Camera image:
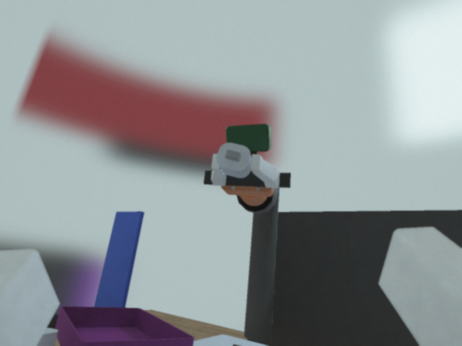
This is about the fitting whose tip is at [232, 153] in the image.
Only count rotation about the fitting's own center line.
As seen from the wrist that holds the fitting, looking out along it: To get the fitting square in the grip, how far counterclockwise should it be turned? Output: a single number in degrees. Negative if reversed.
-12

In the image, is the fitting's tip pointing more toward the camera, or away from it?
toward
